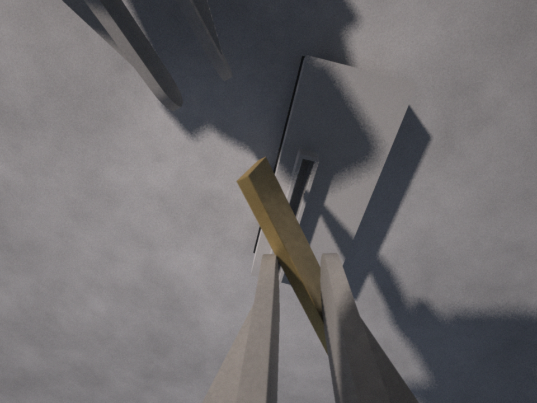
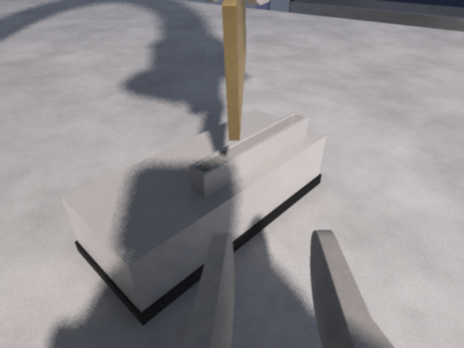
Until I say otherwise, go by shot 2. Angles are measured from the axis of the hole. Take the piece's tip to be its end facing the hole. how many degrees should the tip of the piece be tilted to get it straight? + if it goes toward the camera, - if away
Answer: +8°
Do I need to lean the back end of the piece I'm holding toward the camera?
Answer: No.
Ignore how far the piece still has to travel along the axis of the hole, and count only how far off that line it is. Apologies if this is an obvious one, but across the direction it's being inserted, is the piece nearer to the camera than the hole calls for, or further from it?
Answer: nearer
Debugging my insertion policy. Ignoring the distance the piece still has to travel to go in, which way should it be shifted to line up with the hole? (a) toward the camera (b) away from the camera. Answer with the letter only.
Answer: b
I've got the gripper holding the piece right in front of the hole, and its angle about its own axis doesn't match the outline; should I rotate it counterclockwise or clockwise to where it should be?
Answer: Rotate it 40° clockwise.
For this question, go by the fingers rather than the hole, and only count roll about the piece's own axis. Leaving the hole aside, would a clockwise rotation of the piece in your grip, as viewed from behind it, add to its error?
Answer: No
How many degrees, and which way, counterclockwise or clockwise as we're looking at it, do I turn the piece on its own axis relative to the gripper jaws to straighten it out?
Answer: 24 degrees clockwise
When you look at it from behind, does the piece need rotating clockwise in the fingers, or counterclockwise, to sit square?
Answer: clockwise
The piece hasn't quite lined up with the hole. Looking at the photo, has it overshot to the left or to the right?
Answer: It has overshot to the left.
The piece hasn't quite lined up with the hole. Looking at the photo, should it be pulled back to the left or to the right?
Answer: It should be pulled back to the right.
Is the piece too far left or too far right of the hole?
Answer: left
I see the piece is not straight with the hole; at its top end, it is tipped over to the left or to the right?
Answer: It is tipped to the left.
